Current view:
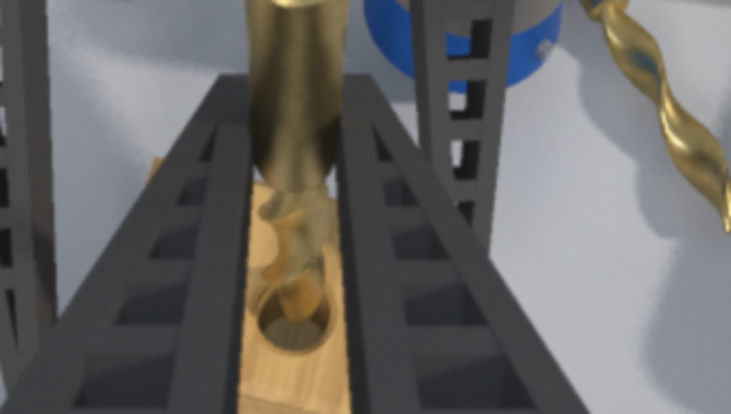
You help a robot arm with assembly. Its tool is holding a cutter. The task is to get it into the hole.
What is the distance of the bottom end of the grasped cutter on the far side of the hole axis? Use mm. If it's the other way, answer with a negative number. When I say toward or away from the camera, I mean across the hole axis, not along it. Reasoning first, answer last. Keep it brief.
Leading end at [292, 295], hole at [292, 310]
Gap along the axis ≈ 0.4 mm
Pushed straight in, it lands at [292, 296]
Its miss has a component of 13.6 px away from the camera
Scale that way ≈ 6.21 px/mm
Offset = 13.6 / 6.21 = 2.2 mm
Answer: +2.2

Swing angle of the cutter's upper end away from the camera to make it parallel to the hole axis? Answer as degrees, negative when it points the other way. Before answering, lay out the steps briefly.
If it were straight, the cutter would be seen about 17° from end-on
It's seen about 18° from end-on
Its upper end leans 18 - 17 = 1° away from the camera, so its leading end points towards the camera
Answer: -1

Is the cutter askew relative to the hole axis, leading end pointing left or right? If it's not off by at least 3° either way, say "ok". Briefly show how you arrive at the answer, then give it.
Leading end at [292, 295]
50 mm back along its center line: [294, 168]
If it were straight, that would be at [292, 174]
The difference has a component of 1.6 px right
At about 8.03 px/mm, that's 1.6 / 8.03 = 0.2 mm
Its upper end leans asin(0.2 / 50) = 0° that way
Answer: ok

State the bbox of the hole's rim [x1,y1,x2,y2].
[255, 273, 330, 348]

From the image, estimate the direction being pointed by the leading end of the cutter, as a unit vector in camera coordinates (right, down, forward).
[-0.01, 0.57, 0.82]

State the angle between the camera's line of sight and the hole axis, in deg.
16°

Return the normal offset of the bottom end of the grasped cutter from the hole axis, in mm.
2.2 mm
